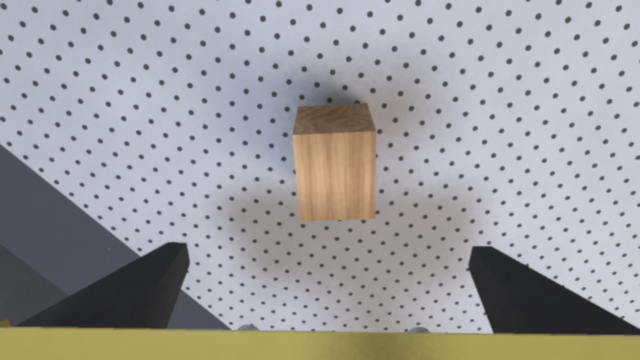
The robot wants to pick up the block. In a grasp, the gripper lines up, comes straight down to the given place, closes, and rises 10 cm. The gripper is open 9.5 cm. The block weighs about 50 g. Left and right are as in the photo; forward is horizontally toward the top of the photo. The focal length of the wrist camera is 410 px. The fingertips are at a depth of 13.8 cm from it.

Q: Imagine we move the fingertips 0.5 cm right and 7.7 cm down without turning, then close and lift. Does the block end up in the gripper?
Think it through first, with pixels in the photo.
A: Open fingertips: (242, 159) and (430, 161)
Their height above the table: 3.5 cm
Way in: clear.
The fingers overlap it by 1.0 cm from their tips.
Width at the pads: 3.9 cm
Once gripped, the pads press on it head-on.
Weight: about 50 g
Center of mass: (335, 160), 0.6 cm horizontally from the middle of where it's gripped
The pads can hold that.
Answer: Yes
